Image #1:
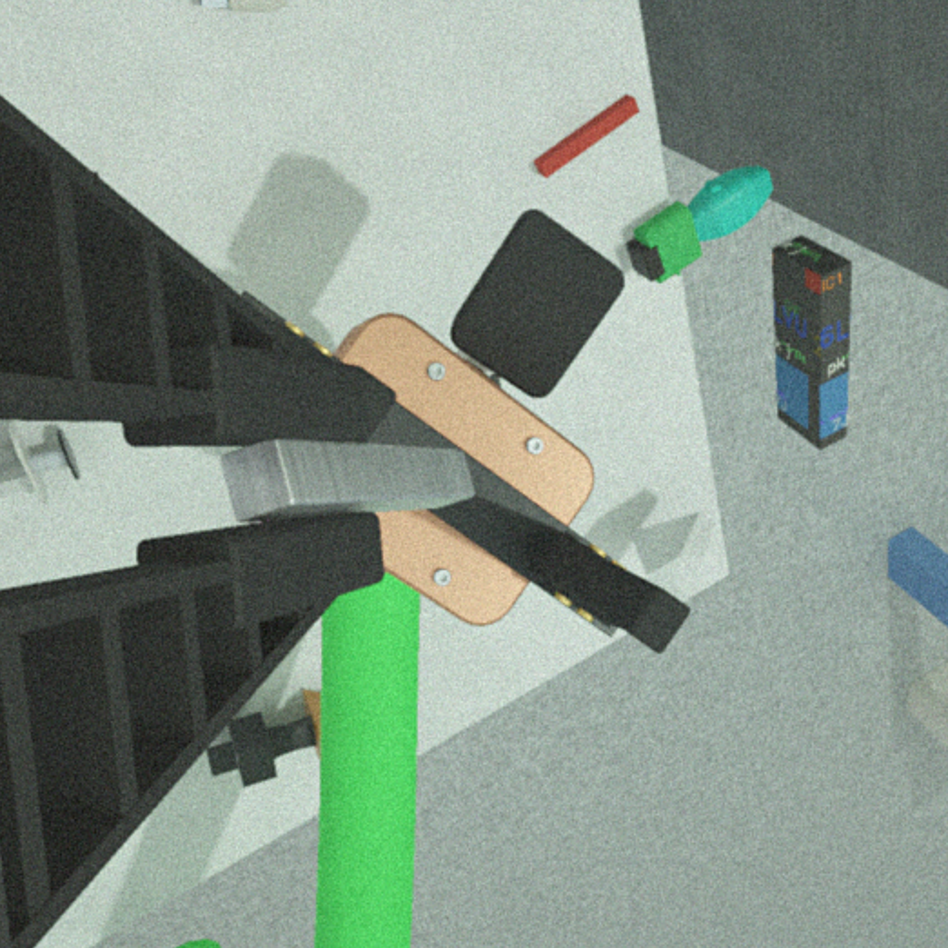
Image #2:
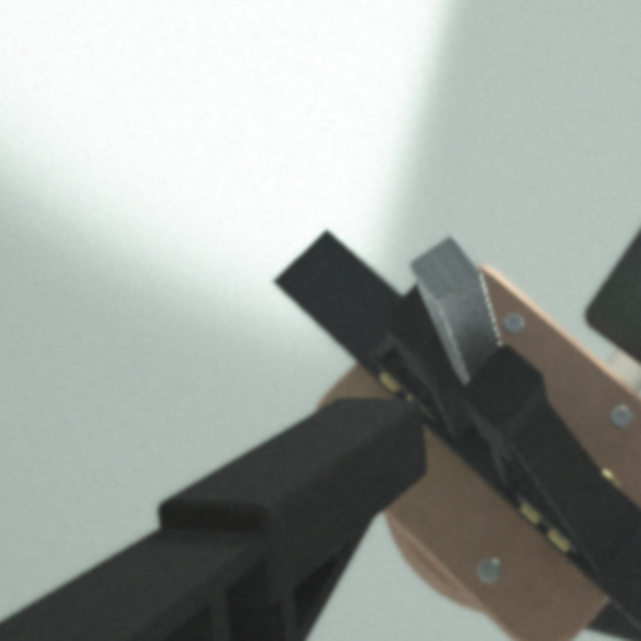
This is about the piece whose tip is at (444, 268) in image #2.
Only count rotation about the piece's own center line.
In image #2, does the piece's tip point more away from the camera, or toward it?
toward

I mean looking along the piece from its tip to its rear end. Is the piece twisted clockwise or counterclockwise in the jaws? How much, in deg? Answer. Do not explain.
13 deg clockwise

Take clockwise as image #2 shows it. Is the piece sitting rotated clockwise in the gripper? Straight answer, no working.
yes
